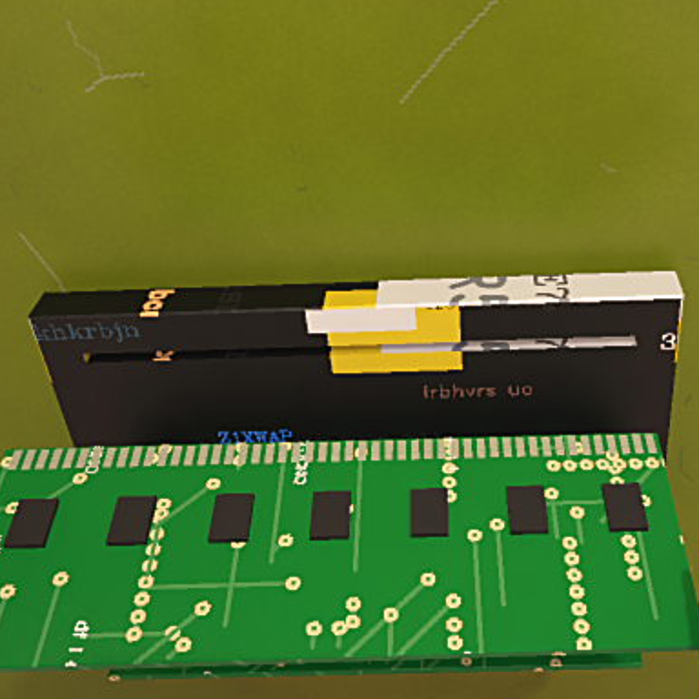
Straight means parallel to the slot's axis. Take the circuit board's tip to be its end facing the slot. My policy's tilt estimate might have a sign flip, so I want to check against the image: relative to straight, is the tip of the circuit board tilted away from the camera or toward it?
The tip is tilted toward the camera.
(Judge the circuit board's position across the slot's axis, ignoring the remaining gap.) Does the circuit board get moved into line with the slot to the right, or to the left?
right
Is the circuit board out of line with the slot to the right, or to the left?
left
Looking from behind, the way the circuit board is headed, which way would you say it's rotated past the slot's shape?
Clockwise.
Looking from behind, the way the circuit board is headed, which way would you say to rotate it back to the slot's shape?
Counterclockwise.
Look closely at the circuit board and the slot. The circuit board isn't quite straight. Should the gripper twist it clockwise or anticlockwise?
anticlockwise
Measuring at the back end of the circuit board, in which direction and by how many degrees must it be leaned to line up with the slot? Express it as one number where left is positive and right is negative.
+4°
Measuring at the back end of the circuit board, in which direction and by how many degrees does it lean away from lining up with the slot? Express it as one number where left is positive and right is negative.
-4°
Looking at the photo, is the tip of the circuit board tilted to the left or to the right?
To the left.
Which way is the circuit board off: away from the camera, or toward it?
toward
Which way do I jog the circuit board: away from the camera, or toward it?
away
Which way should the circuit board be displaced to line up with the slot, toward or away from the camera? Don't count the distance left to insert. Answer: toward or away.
away
